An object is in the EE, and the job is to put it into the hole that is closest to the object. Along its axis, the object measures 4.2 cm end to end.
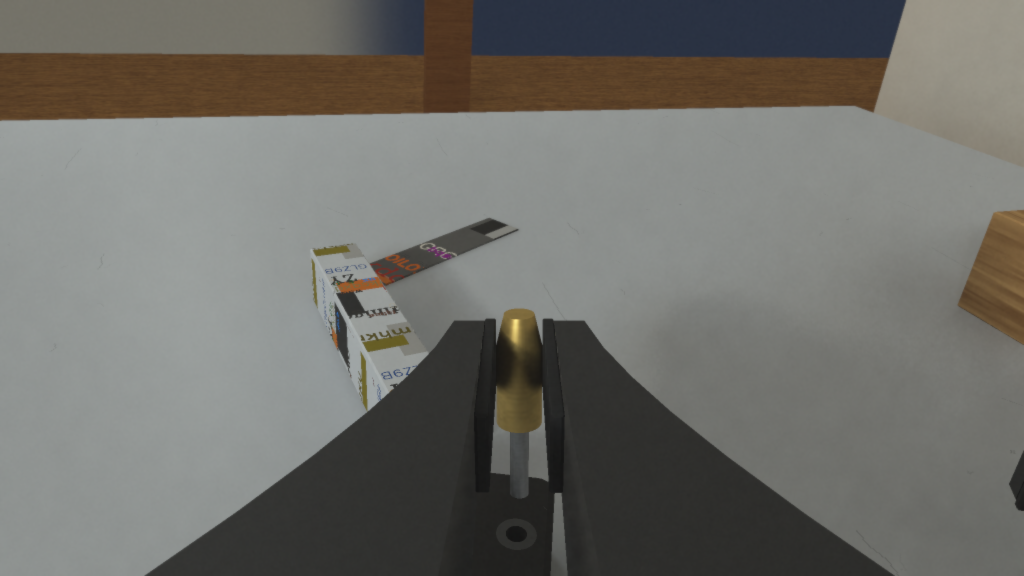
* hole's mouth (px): x=516, y=534
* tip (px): x=519, y=495
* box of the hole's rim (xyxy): [505, 526, 527, 542]
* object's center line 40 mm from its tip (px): x=519, y=323
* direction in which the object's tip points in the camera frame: [0.00, 0.95, 0.32]
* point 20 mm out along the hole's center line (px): x=522, y=465
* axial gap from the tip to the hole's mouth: 11.7 mm
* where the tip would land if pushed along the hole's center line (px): x=515, y=534

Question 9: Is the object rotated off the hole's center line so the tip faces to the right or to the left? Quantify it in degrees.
right, 4°

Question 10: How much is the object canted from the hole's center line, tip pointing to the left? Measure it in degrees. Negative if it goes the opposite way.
-4

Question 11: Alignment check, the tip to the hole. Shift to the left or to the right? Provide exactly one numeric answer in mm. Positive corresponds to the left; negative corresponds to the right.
-0.1

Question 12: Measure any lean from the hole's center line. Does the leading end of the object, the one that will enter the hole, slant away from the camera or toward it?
toward

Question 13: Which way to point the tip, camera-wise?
Away from the camera.
